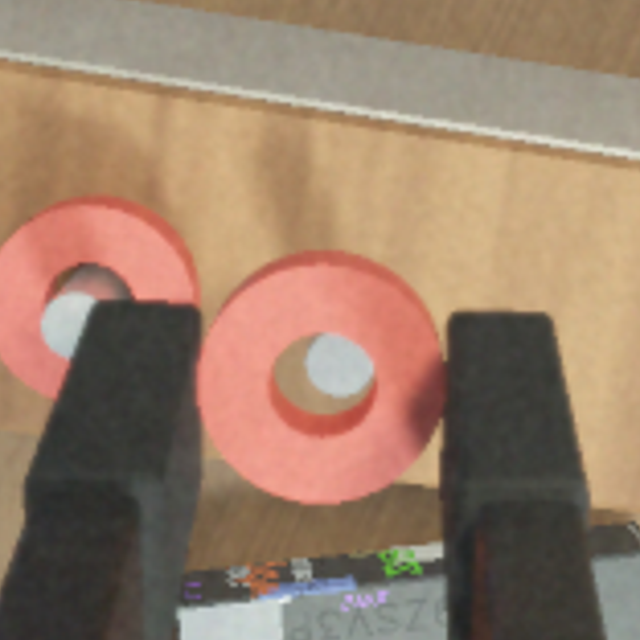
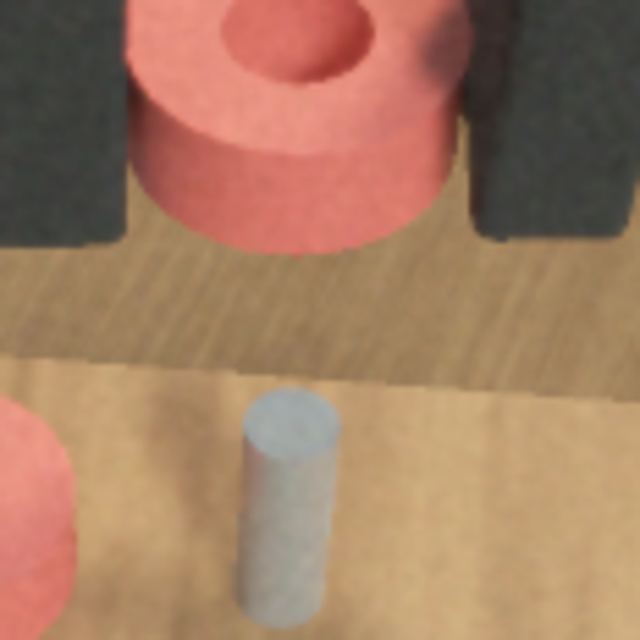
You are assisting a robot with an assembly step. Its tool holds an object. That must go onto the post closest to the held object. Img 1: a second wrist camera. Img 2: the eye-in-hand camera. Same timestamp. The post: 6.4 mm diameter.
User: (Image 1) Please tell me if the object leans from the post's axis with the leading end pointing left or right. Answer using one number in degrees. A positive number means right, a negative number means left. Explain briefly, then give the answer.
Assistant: Leading end at (325, 364)
10 mm back along its center line: (321, 393)
If it were straight, that would be at (321, 393)
The difference has a component of 0.0 px left
At about 12.52 px/mm, that's 0.0 / 12.52 = 0.0 mm
Its rear end leans asin(0.0 / 10) = 0° that way
Answer: 0

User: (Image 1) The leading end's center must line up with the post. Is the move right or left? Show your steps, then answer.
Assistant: Leading end at (325, 364), post at (340, 363)
Gap along the axis ≈ 18.9 mm
Pushed straight on, it lands at (330, 317)
Its miss has a component of 8.6 px left
Scale that way ≈ 10.58 px/mm
Offset = 8.6 / 10.58 = 0.8 mm
Answer: right

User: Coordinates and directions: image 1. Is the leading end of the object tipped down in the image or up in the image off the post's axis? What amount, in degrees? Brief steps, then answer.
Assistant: Leading end at (325, 364)
10 mm back along its center line: (321, 393)
If it were straight, that would be at (321, 393)
The difference has a component of 0.0 px up in the image
At about 12.0 px/mm, that's 0.0 / 12.0 = 0.0 mm
Its rear end leans asin(0.0 / 10) = 0° that way
Answer: 0°

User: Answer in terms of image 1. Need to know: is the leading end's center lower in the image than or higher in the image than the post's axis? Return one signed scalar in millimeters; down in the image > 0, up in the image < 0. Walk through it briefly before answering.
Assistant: Leading end at (325, 364), post at (340, 363)
Gap along the axis ≈ 18.9 mm
Pushed straight on, it lands at (330, 317)
Its miss has a component of 46.0 px up in the image
Scale that way ≈ 10.21 px/mm
Offset = 46.0 / 10.21 = 4.5 mm
Answer: -4.5
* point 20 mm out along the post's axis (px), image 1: (335, 418)
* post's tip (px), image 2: (292, 424)
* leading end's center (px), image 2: (290, 138)
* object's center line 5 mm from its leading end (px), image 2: (295, 67)
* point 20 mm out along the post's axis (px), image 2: (312, 176)
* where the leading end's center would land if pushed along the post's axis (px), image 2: (273, 374)

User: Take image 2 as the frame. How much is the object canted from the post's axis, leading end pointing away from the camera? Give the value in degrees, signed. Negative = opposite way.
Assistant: 0

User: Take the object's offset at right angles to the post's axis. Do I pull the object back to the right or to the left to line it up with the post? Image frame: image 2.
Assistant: right

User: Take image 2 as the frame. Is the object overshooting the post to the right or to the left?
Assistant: left
